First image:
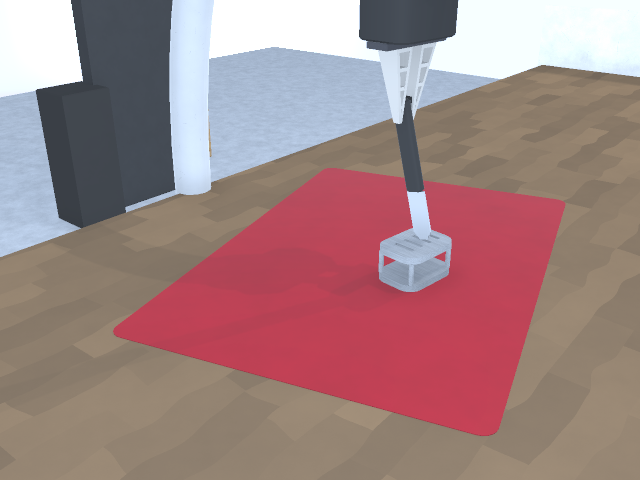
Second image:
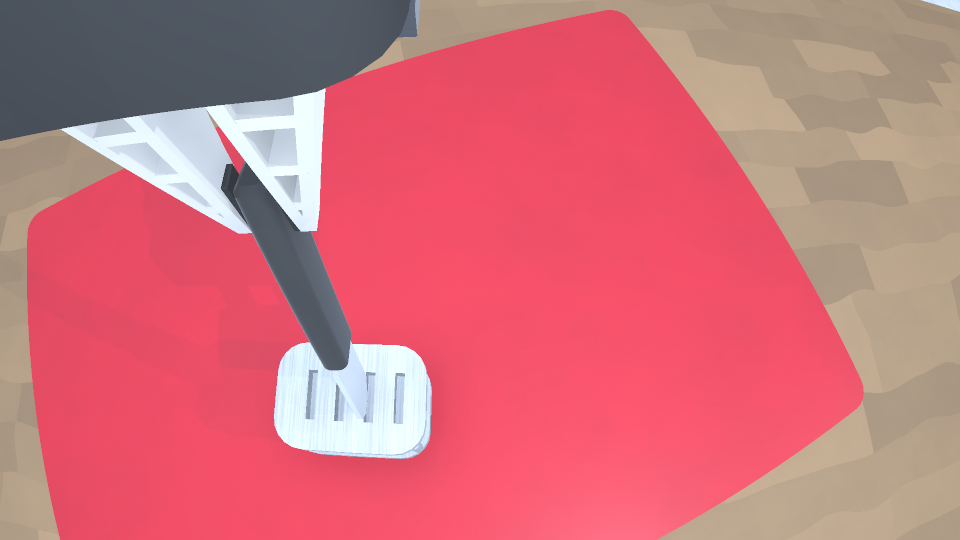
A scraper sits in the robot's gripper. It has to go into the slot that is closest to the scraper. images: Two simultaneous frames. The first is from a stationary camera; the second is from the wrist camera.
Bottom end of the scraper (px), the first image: (423, 239)
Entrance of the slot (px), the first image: (421, 239)
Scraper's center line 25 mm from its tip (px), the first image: (419, 215)
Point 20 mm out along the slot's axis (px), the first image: (422, 220)
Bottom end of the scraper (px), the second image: (365, 404)
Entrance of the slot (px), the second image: (369, 397)
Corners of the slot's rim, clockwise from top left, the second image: (366, 372), (375, 372), (372, 422), (363, 422)
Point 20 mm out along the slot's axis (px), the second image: (360, 389)
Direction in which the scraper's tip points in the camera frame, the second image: [0.02, 0.60, 0.80]
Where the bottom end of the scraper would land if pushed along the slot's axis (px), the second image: (366, 404)
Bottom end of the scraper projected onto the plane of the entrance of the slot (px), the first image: (423, 240)

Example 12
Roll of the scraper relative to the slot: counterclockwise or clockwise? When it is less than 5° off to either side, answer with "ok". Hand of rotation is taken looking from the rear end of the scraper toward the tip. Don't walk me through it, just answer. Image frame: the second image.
ok

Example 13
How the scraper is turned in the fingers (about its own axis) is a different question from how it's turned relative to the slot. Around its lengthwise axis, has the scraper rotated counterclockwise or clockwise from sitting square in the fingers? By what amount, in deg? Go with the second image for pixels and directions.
0°

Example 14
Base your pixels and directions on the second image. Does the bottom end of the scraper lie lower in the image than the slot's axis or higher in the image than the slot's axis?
Lower

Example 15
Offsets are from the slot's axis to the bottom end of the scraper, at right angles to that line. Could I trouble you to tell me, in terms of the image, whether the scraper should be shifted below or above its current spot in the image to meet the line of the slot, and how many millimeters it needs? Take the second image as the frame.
Above, 3 mm

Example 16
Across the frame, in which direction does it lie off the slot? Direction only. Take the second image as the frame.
left

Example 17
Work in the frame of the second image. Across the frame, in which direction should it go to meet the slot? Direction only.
right

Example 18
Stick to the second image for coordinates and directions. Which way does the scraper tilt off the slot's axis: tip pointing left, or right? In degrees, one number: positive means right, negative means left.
+2

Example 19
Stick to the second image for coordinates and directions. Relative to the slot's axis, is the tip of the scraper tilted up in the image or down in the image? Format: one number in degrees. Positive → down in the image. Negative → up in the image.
+14

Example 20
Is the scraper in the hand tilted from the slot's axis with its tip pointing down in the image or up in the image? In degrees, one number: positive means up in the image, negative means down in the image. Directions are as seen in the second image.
-14

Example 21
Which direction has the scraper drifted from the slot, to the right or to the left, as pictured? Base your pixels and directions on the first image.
It has drifted to the right.
